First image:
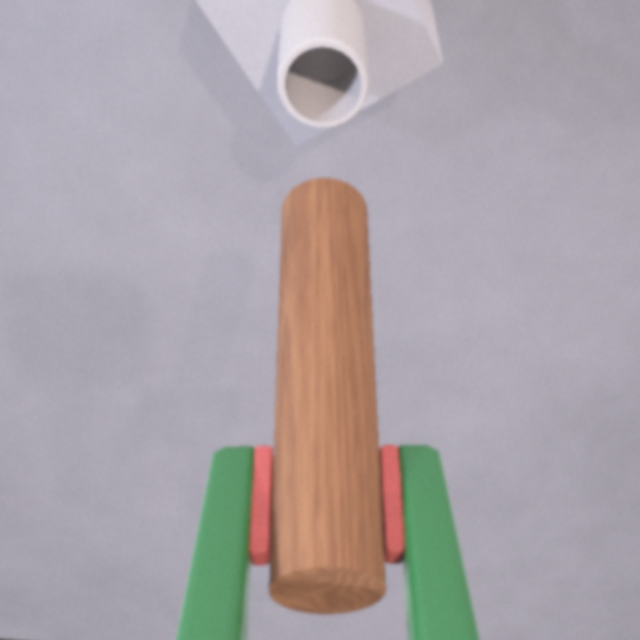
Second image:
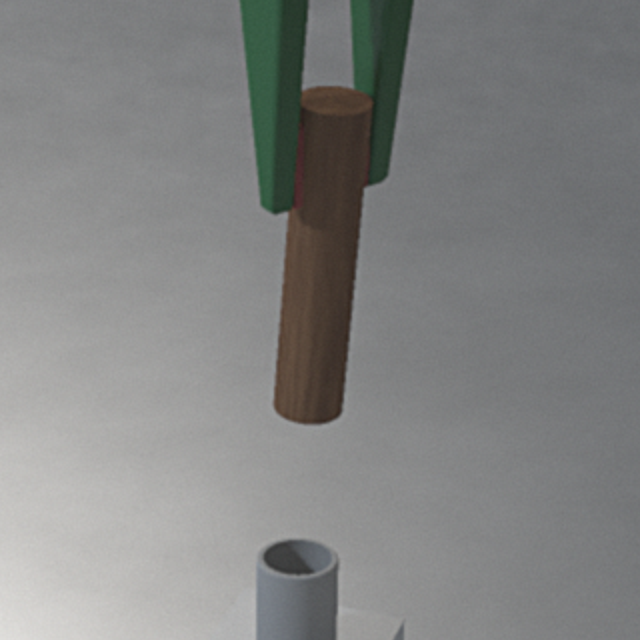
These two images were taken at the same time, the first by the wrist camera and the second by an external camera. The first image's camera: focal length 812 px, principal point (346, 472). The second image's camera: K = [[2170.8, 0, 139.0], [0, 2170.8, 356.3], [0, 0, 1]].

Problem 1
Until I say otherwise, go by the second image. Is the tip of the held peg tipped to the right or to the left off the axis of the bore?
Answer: Left

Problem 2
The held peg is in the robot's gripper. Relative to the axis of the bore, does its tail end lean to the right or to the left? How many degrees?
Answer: 4 degrees right

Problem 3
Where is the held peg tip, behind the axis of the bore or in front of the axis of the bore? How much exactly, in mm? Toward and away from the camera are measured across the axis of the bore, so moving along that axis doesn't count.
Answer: 2.0 mm in front

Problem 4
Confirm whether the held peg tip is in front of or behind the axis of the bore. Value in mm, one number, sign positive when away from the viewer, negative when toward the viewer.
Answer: -2.0

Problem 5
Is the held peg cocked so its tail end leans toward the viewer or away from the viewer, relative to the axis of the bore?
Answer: Toward

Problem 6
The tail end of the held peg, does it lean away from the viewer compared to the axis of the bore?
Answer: No
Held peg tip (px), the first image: (324, 213)
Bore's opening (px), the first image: (323, 85)
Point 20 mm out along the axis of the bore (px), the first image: (323, 141)
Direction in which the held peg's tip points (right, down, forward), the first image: [-0.02, -0.85, 0.53]
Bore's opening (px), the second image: (297, 557)
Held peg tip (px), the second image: (307, 406)
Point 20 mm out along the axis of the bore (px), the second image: (298, 477)
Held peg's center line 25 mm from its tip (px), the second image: (317, 302)
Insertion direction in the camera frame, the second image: [0.02, 0.90, 0.43]
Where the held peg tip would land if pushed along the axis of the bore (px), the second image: (305, 562)
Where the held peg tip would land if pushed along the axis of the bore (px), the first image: (323, 99)

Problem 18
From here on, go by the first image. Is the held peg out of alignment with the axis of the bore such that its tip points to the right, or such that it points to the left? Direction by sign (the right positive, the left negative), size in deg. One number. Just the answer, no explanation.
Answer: 0
